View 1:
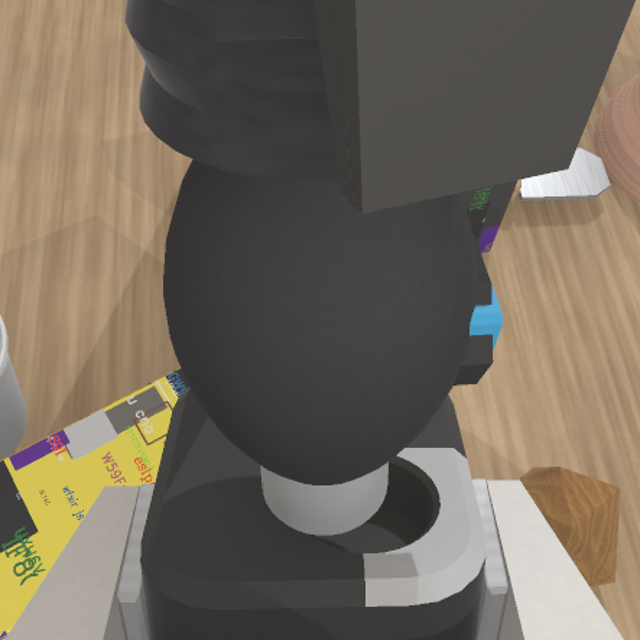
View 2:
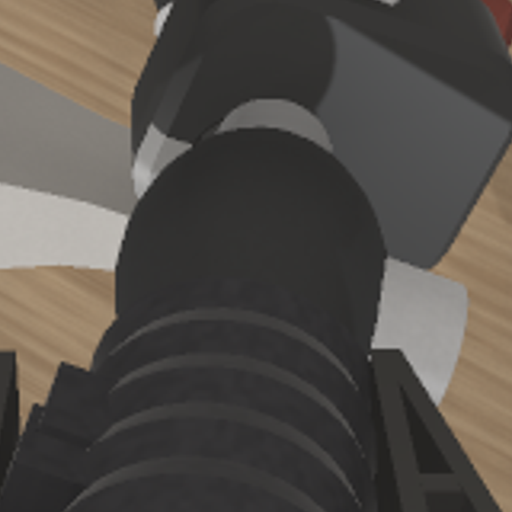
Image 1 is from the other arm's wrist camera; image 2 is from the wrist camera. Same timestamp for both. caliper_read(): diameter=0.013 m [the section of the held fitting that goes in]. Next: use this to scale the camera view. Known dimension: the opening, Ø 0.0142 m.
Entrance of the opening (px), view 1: [366, 498]
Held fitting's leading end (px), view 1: [325, 484]
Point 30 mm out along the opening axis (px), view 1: [375, 239]
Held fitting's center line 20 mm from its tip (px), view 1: [322, 344]
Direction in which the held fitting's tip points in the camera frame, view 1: [-0.01, 0.78, 0.63]
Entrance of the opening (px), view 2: [252, 169]
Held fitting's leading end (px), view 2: [272, 148]
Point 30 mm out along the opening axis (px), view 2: [278, 346]
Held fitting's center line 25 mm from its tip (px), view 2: [253, 271]
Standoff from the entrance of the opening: 2 mm
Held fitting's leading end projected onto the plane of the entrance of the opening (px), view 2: [271, 140]
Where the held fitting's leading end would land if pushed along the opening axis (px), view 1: [325, 495]

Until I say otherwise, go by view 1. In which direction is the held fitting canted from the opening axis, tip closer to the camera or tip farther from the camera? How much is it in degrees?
11° farther

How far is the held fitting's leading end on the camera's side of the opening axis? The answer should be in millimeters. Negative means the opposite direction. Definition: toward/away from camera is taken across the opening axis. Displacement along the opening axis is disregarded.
0

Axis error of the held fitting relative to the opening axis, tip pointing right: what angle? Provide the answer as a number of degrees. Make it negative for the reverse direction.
0

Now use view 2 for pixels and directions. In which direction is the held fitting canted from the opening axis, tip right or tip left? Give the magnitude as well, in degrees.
9° right

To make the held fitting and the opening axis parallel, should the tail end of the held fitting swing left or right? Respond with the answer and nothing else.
Right

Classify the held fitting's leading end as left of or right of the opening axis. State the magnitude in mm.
3 mm right

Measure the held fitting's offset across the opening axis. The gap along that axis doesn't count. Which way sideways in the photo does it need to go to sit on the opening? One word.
left

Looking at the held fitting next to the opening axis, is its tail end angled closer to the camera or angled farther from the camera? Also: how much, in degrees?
7° closer

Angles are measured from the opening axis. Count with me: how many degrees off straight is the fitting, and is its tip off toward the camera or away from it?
7 degrees, away from the camera.
